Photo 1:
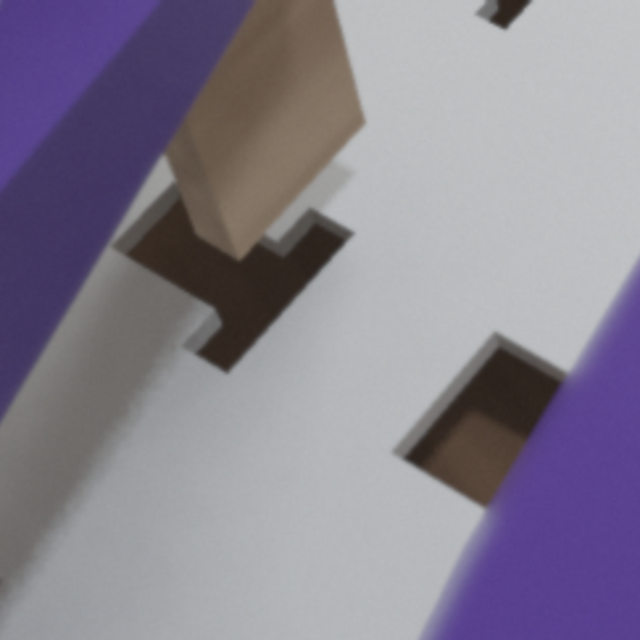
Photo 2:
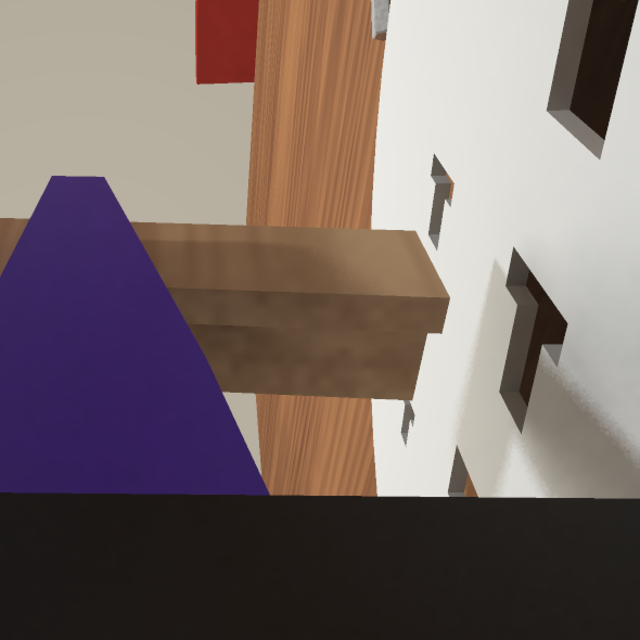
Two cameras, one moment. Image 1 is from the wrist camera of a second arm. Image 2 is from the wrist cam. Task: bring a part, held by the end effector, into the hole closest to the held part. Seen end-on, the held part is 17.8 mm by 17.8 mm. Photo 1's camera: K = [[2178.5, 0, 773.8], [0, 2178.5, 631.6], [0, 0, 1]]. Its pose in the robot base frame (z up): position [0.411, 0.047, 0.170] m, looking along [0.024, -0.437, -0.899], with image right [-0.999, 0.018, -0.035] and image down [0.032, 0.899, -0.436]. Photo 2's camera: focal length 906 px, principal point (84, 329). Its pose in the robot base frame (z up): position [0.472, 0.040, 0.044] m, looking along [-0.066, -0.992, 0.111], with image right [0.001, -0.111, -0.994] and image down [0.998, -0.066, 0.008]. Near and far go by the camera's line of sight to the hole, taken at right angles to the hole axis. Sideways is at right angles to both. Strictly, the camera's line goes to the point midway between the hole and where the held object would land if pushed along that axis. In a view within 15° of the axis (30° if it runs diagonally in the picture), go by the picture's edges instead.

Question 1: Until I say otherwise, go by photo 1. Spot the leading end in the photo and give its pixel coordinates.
(226, 144)

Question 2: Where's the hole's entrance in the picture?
(216, 257)

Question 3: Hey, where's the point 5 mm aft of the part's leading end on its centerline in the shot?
(213, 109)

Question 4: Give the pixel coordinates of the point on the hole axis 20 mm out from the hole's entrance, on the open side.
(154, 119)

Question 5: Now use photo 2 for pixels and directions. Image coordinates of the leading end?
(418, 324)

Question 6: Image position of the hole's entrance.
(523, 350)

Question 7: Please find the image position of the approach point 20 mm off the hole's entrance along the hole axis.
(353, 351)

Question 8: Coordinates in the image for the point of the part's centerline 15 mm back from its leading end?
(298, 319)

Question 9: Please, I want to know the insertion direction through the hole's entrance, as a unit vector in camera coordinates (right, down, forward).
[0.99, -0.01, -0.11]

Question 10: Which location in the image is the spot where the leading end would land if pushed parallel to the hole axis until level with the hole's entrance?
(510, 323)

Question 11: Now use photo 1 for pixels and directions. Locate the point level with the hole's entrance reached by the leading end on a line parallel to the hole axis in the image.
(257, 219)

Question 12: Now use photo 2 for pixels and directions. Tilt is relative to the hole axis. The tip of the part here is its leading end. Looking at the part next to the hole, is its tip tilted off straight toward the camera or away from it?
Its tip is tilted off away from the camera.

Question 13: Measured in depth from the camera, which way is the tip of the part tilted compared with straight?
Away from the camera

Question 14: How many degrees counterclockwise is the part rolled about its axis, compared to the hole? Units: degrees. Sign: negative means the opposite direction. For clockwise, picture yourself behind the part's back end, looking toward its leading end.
0

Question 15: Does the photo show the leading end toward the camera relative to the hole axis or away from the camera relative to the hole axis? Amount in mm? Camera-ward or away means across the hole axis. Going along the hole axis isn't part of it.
away, 4 mm

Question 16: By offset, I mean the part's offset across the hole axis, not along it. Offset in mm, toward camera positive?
-4 mm

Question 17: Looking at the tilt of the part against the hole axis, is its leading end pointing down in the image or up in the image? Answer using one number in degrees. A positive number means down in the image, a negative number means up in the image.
3

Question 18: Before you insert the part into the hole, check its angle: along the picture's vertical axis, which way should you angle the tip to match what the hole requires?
Up

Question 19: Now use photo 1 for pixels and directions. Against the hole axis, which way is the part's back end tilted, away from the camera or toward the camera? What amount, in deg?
toward, 3 degrees
